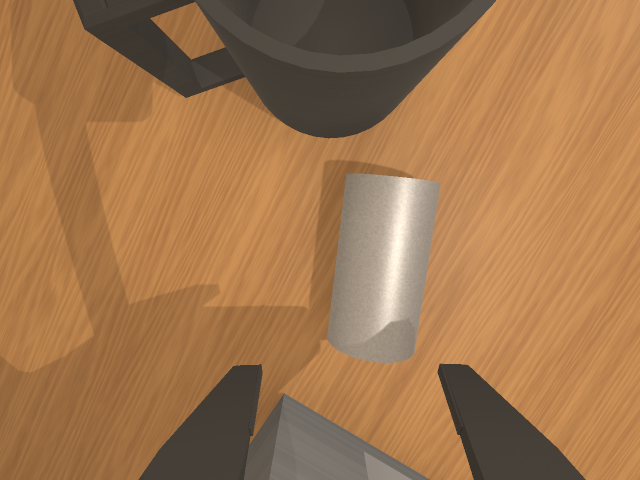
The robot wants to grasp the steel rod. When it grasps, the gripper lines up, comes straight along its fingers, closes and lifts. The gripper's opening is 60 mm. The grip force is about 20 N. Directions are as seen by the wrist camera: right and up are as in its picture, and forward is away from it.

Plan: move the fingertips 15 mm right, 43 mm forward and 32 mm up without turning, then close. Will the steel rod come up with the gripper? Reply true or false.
true

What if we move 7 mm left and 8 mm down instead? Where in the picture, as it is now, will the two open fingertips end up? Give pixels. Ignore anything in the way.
[242, 392] and [418, 391]

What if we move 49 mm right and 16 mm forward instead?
[395, 353] and [551, 352]
